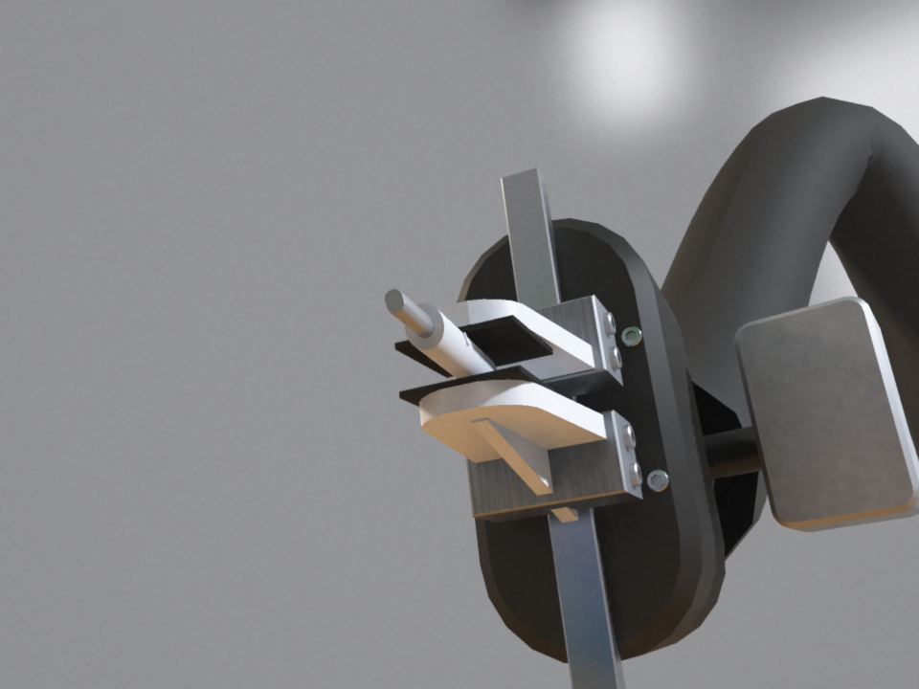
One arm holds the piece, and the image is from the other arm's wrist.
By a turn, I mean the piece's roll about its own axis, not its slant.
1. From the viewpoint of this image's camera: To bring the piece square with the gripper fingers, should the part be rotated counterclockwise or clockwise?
clockwise
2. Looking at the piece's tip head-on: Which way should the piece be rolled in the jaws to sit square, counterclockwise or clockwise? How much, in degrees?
clockwise, 13 degrees
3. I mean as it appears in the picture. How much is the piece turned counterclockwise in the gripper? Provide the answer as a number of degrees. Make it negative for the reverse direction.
13
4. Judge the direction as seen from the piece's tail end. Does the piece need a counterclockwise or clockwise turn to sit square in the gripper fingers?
counterclockwise
